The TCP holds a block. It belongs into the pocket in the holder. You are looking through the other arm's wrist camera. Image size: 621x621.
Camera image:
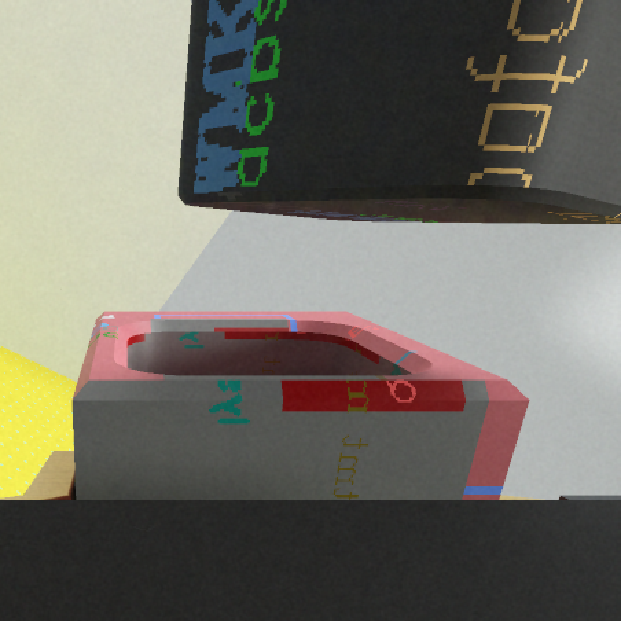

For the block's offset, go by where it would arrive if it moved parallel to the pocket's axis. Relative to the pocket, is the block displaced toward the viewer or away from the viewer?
Toward the viewer
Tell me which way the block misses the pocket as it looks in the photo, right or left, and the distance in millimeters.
Right, 17 millimeters
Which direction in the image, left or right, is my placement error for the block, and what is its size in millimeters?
Right, 17 mm
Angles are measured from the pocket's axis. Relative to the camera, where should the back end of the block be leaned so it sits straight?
Toward the camera
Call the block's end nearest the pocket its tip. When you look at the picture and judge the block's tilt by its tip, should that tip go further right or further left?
The tip should go further right.
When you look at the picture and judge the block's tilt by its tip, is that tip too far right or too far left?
The tip is too far left.
